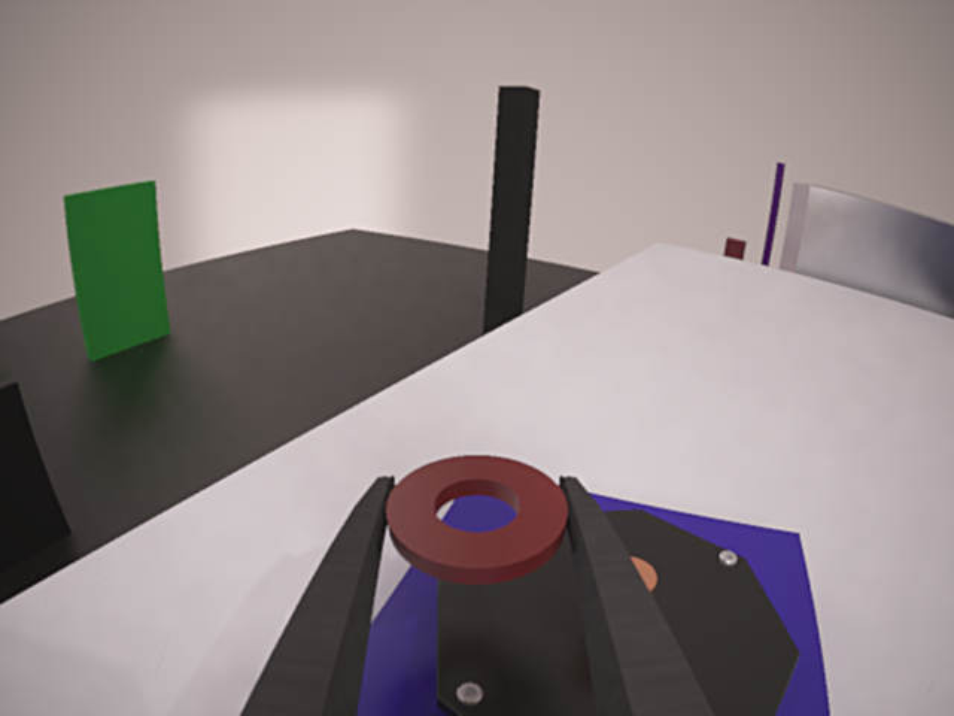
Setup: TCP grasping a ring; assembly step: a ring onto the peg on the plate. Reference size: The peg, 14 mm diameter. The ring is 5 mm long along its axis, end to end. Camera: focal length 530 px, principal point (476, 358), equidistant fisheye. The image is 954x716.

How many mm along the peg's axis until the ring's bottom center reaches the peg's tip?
12 mm
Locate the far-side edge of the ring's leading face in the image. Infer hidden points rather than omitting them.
(496, 472)
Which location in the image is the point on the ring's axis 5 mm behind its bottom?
(477, 505)
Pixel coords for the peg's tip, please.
(631, 574)
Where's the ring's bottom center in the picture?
(477, 520)
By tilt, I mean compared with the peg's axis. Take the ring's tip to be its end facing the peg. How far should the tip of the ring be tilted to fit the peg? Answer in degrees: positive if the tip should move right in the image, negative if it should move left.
-3°
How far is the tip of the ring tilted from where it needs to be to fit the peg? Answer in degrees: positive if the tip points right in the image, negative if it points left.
+3°
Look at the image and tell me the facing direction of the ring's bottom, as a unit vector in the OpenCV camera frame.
[0.00, 0.92, 0.39]
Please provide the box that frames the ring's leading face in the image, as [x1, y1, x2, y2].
[389, 470, 564, 585]
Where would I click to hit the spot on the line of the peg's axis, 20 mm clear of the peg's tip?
(649, 517)
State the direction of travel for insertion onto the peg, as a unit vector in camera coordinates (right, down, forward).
[-0.06, 0.92, 0.40]
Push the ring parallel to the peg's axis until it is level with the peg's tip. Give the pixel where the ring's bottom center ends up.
(474, 554)
